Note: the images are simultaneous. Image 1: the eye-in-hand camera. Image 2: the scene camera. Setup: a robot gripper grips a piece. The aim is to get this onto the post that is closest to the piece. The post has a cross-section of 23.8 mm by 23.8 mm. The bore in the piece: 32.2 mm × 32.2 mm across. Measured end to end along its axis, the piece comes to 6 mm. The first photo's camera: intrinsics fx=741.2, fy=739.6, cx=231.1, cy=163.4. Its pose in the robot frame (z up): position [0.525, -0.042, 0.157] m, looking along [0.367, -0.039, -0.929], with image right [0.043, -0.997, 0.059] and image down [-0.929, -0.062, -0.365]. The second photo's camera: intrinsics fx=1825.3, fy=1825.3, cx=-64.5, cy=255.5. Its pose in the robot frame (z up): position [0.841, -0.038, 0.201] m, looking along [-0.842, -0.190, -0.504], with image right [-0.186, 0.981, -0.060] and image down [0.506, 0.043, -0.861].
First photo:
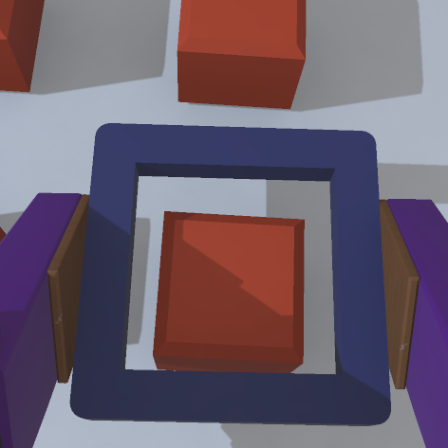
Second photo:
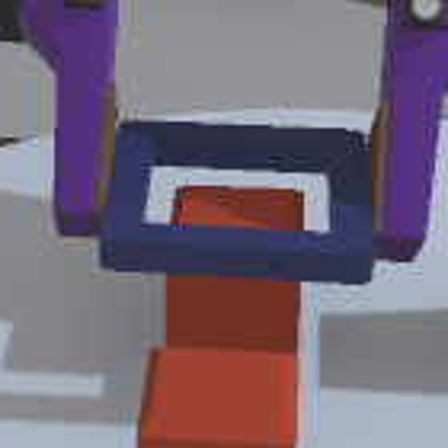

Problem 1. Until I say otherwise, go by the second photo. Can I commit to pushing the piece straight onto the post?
Yes. It's lined up and straight, so guide it straight on.

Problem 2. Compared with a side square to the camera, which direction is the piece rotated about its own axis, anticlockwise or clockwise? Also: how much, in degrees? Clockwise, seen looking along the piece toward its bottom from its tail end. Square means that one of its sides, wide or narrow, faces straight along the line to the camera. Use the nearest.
anticlockwise, 0.4°
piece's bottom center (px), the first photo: [232, 272]
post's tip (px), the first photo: [232, 282]
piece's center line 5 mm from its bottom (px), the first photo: [233, 265]
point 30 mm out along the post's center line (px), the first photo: [247, 229]
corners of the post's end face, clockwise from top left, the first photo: [175, 219], [294, 226], [292, 347], [166, 341]
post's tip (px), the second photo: [236, 212]
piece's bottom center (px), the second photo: [236, 212]
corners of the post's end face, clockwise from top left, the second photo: [185, 184], [293, 188], [291, 242], [177, 237]
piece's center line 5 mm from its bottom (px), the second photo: [238, 187]
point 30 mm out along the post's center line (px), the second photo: [240, 60]
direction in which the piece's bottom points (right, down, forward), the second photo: [0.03, 0.86, 0.51]
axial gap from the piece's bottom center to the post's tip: 0.8 mm
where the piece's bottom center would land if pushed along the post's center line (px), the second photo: [236, 216]
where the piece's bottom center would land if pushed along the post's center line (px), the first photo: [232, 273]
